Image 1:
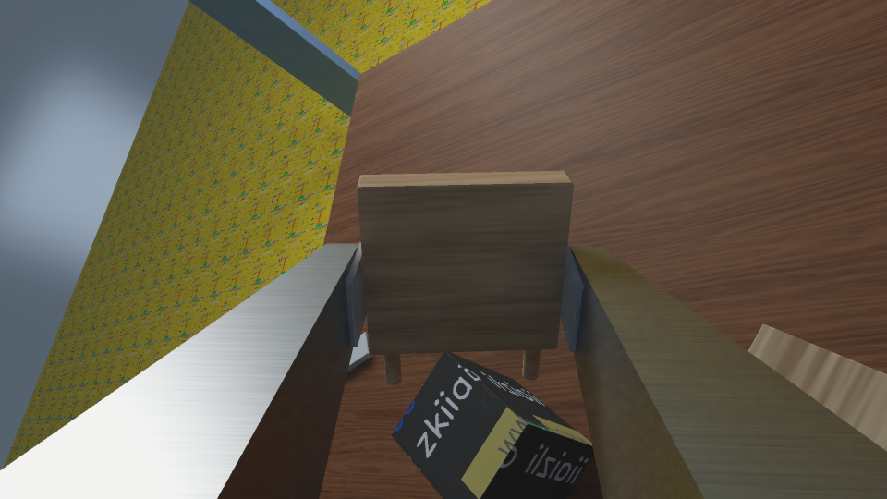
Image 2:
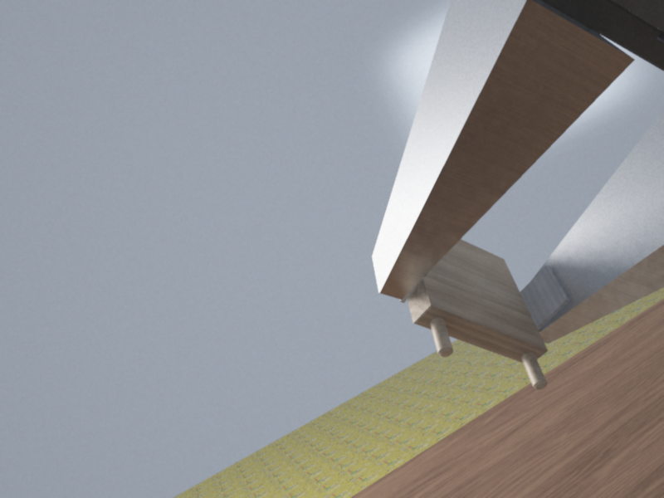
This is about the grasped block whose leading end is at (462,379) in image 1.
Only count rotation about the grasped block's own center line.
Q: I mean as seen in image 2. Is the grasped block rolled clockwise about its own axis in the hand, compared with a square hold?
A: Yes

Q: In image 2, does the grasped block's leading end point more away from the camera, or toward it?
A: Toward

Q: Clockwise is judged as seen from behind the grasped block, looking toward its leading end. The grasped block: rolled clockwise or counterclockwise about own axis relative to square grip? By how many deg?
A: Counterclockwise, 5°

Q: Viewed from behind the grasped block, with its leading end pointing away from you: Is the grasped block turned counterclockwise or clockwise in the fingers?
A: Counterclockwise

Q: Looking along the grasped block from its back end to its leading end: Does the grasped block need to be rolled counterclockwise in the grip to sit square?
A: No
